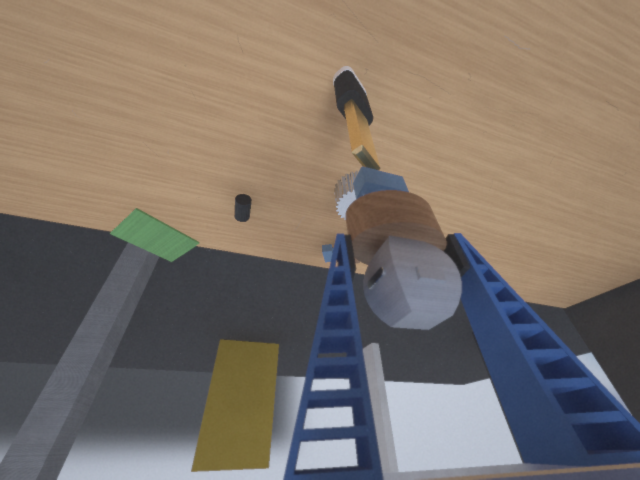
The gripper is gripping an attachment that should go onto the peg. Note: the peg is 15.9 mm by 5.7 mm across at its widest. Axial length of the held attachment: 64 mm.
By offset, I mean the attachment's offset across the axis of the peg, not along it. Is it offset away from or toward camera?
Away

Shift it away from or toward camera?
Toward

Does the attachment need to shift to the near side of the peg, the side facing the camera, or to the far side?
near

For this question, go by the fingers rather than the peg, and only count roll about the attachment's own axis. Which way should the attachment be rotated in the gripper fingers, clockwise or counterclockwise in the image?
Counterclockwise

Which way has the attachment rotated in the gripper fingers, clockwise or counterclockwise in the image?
Clockwise

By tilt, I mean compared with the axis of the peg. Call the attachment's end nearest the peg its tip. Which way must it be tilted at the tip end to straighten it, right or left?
right

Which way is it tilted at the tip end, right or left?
left

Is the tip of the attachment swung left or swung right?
It's swung left.

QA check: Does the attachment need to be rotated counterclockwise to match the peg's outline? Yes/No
No

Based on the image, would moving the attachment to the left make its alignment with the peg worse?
No

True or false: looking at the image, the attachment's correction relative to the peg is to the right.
False

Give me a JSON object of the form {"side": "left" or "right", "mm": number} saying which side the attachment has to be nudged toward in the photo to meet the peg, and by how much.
{"side": "left", "mm": 2.7}
